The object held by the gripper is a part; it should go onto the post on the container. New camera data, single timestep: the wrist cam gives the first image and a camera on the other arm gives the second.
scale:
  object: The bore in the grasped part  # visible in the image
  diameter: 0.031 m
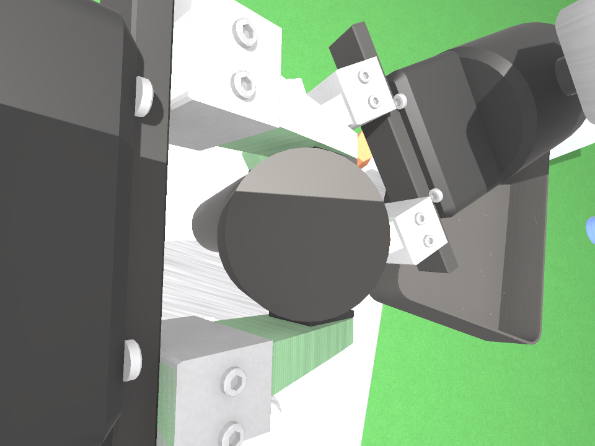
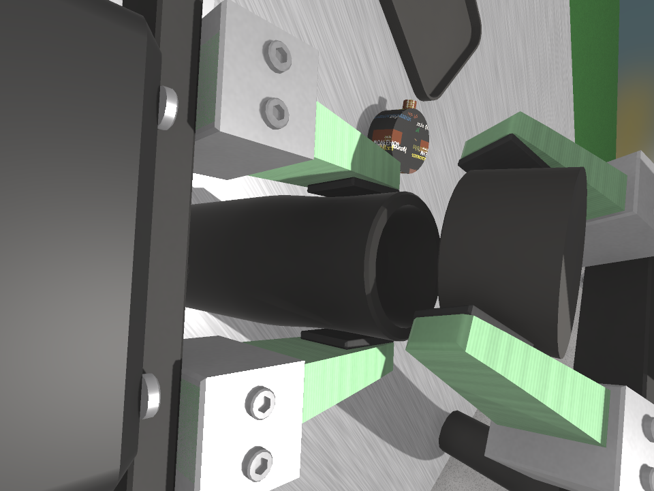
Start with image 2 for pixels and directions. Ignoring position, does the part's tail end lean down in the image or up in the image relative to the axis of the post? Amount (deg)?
Down, 4.1°

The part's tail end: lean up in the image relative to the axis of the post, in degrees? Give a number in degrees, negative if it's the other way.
-4.1

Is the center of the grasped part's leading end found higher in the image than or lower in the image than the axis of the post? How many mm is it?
Higher, 3.0 mm

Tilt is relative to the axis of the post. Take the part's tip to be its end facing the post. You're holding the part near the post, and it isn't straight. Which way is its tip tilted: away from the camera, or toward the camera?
toward

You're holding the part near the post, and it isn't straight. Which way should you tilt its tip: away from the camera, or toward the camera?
away

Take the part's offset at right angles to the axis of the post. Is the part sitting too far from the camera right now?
Yes
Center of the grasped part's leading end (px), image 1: (287, 236)
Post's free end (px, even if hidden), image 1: (311, 205)
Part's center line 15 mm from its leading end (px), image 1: (307, 234)
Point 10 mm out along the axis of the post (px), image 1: (328, 202)
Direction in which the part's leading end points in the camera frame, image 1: [-0.28, 0.06, 0.96]
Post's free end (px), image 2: (410, 266)
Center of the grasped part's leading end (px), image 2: (468, 253)
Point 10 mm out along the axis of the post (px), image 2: (460, 268)
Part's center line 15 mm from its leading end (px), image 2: (550, 261)
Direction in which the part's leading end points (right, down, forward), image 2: [-0.79, -0.09, 0.60]
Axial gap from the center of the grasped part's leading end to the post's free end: 6.5 mm
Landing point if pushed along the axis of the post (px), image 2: (439, 252)
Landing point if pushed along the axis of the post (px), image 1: (278, 237)
